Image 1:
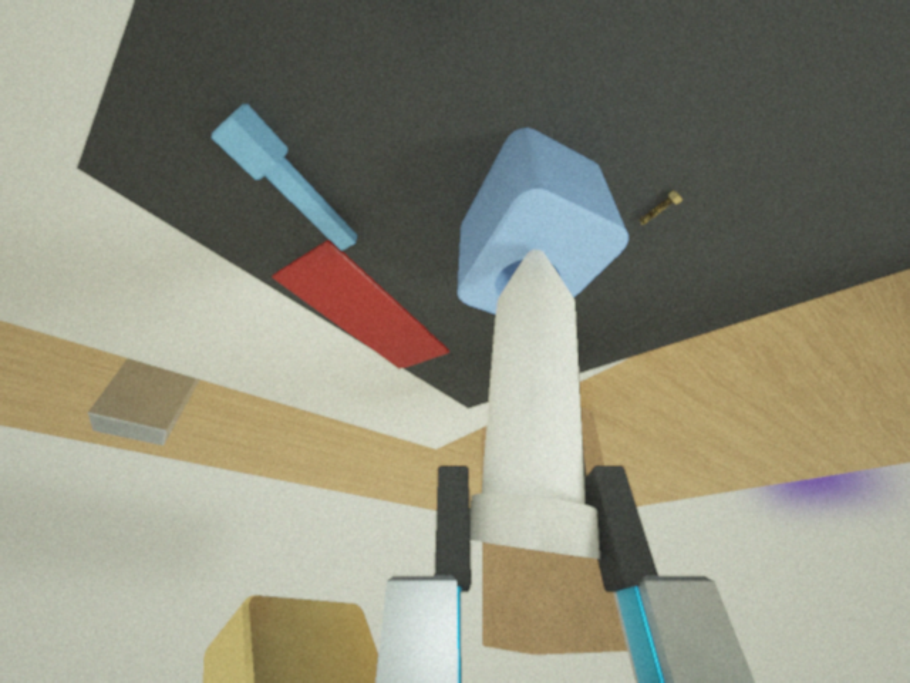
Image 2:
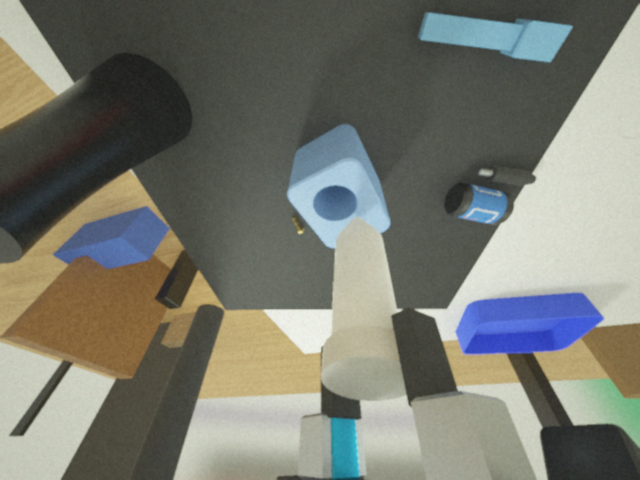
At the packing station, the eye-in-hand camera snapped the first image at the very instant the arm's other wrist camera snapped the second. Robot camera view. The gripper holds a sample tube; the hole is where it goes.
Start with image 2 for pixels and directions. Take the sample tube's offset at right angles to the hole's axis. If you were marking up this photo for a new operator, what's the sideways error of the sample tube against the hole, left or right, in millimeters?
Right, 13.8 mm
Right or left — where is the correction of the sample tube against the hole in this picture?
Left
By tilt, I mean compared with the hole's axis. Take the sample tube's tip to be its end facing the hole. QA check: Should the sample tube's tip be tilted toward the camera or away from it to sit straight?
The tip should be tilted 8.8° toward the camera.
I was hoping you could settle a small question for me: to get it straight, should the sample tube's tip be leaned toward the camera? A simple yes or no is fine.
Yes
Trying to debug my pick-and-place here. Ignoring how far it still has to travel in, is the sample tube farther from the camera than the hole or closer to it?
Farther
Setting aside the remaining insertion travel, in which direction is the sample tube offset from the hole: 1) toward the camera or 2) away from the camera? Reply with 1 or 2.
2
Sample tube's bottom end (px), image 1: (535, 255)
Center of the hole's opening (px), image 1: (527, 284)
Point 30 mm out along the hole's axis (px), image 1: (533, 336)
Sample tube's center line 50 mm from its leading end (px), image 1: (533, 368)
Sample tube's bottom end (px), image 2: (357, 221)
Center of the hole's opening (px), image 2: (335, 204)
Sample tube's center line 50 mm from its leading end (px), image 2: (361, 273)
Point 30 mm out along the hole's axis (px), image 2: (335, 236)
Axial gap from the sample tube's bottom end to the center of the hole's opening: 3.6 mm
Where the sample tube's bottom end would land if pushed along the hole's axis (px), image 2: (356, 217)
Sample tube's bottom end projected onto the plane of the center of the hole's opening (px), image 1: (534, 250)
